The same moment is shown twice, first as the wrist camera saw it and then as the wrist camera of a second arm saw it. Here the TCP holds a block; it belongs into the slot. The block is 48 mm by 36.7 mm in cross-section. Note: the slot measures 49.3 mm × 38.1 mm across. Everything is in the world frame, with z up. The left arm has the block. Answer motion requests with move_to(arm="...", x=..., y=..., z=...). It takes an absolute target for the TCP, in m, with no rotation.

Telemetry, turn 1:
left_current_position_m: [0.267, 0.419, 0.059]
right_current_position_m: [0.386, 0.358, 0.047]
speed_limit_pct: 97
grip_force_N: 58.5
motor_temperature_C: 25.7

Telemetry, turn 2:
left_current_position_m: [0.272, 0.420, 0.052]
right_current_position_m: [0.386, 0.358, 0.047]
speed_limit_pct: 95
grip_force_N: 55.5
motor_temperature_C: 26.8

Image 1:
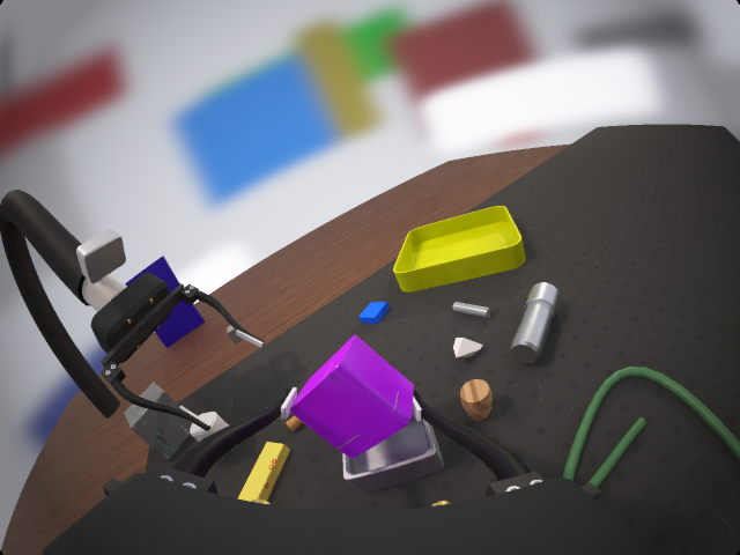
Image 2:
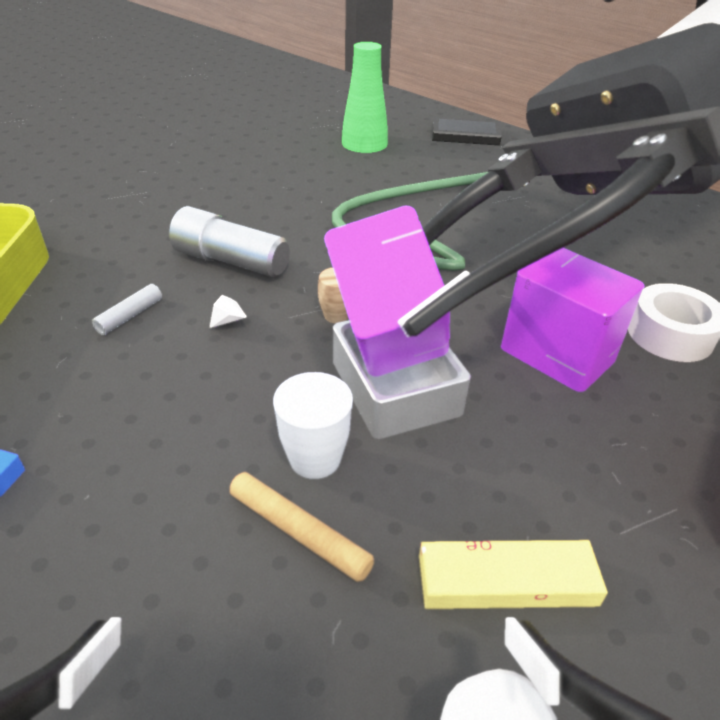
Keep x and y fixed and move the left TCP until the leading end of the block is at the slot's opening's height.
move_to(arm="left", x=0.272, y=0.420, z=0.038)

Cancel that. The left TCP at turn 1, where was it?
[0.267, 0.419, 0.059]

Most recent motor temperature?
26.8 C
